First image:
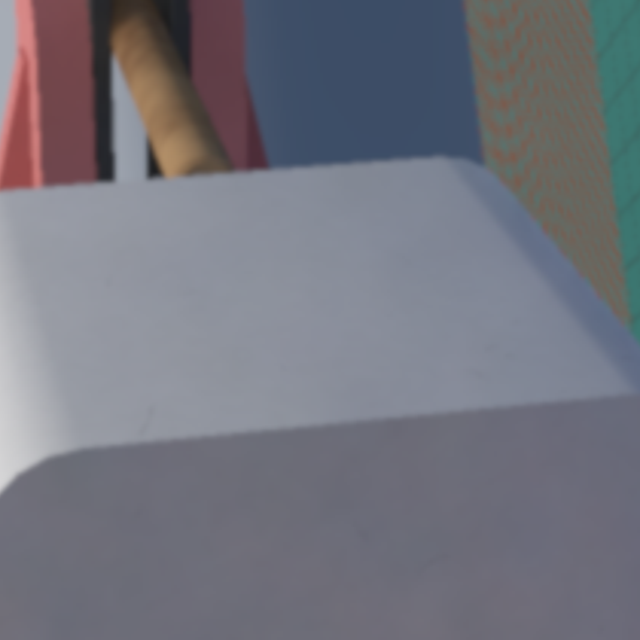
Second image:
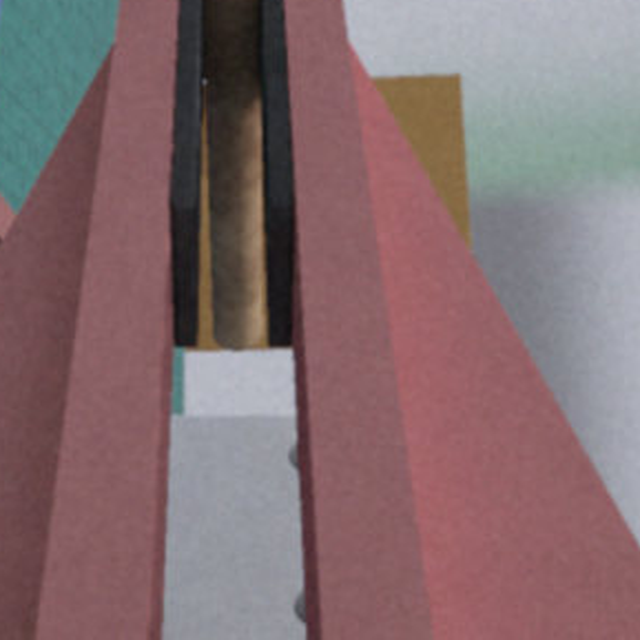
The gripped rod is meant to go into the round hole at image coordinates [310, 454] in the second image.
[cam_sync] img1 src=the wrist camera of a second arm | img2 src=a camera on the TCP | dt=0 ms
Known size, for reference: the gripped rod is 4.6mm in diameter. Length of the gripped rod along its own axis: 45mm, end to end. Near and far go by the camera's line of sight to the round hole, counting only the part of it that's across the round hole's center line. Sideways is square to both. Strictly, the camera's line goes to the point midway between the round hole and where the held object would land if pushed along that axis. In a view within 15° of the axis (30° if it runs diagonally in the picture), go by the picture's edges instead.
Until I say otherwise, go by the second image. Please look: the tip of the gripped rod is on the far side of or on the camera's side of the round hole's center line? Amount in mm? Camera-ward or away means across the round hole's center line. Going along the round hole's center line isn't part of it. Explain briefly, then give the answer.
Tip at (237, 335), round hole at (310, 454)
Gap along the axis ≈ 24.2 mm
Pushed straight in, it lands at (239, 490)
Its miss has a component of 37.4 px towards the camera
Scale that way ≈ 8.06 px/mm
Offset = 37.4 / 8.06 = 4.6 mm
Answer: Camera's side, 4.6 mm

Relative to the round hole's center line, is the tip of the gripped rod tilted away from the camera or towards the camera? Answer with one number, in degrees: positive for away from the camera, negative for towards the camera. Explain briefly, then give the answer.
If it were straight, the gripped rod would be seen about 41° from end-on
It's seen about 43° from end-on
Its tail end leans 43 - 41 = 2° away from the camera, so its tip points towards the camera
Answer: -2
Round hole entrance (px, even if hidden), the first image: (155, 274)
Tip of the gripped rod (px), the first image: (207, 189)
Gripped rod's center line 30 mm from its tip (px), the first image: (139, 39)
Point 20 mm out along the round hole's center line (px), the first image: (104, 156)
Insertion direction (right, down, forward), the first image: [0.21, 0.52, -0.83]
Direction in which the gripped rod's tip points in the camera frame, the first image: [0.21, 0.56, -0.80]
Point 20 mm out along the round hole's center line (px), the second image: (314, 328)
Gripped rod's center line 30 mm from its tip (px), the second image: (232, 83)
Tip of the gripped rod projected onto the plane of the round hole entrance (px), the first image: (283, 333)
